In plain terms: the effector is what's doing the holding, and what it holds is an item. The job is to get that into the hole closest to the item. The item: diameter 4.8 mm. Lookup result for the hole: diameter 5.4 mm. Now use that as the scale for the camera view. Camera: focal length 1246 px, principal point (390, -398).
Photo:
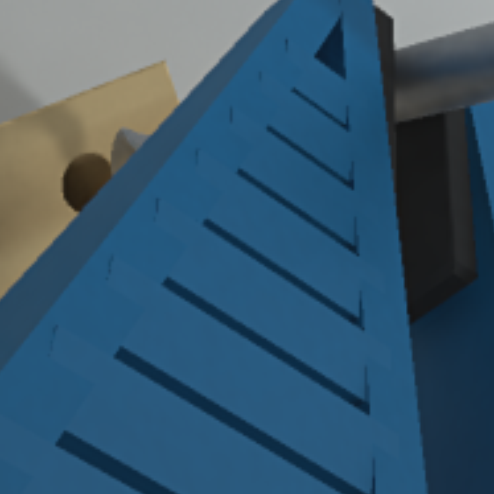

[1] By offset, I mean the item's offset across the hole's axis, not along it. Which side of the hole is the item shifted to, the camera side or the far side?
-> The far side, 1 mm.
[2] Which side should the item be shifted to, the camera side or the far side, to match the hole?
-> The camera side, 1 mm.
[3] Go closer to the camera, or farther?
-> Closer.
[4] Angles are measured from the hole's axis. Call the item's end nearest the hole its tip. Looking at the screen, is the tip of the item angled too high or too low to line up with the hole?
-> Too high
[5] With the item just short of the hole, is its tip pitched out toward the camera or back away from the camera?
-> Out toward the camera
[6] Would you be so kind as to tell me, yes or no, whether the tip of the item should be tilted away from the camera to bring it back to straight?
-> Yes
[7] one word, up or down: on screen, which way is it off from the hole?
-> up
